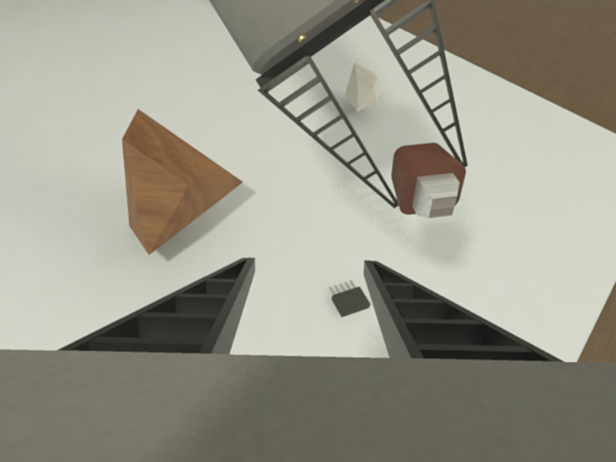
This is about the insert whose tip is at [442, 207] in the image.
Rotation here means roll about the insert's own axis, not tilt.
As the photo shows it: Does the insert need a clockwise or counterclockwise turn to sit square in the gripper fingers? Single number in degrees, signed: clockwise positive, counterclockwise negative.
-31.9

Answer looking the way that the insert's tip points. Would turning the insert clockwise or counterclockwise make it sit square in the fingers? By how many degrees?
clockwise, 31.9°
